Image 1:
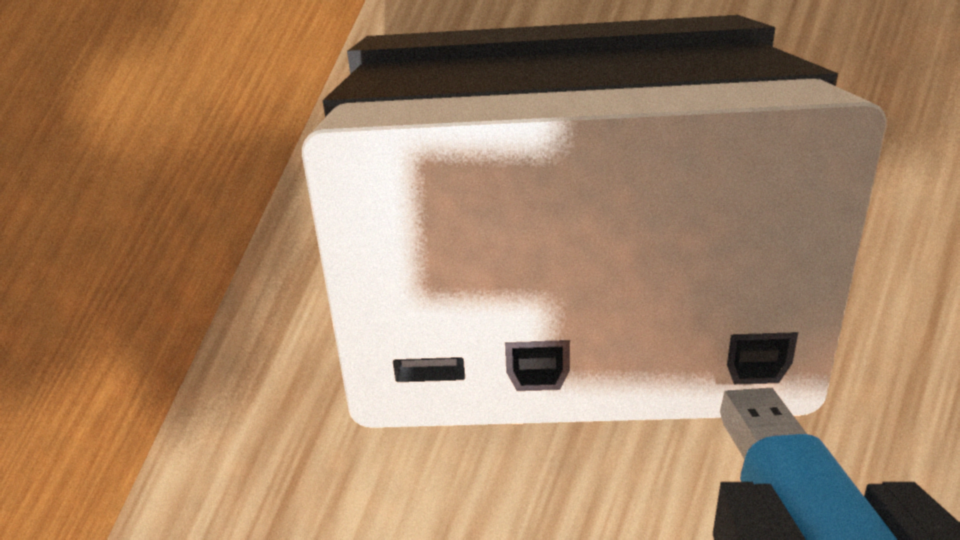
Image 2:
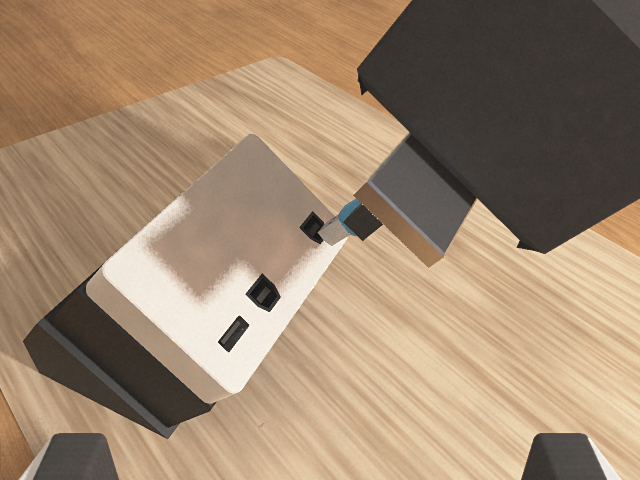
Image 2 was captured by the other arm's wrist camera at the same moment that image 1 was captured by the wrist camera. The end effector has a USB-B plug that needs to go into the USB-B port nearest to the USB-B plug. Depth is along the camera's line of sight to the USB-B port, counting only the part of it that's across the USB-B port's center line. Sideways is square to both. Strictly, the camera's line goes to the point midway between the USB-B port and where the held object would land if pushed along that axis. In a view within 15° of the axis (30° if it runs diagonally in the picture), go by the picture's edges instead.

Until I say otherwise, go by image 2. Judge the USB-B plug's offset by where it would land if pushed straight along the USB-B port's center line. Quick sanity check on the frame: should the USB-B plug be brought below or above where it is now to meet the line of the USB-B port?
Above

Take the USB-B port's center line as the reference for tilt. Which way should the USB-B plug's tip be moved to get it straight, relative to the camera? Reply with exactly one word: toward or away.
away

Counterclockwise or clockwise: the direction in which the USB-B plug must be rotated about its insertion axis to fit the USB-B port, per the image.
counterclockwise

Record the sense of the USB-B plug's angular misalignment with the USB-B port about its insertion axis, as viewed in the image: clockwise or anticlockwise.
clockwise

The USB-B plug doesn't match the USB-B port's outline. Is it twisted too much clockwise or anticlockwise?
clockwise

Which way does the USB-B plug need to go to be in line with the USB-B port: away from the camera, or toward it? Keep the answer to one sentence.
It needs to go away from the camera.

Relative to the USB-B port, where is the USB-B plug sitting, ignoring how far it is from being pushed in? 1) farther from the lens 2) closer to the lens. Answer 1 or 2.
2

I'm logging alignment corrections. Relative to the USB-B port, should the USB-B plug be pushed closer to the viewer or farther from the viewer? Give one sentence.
It should be pushed farther from the viewer.
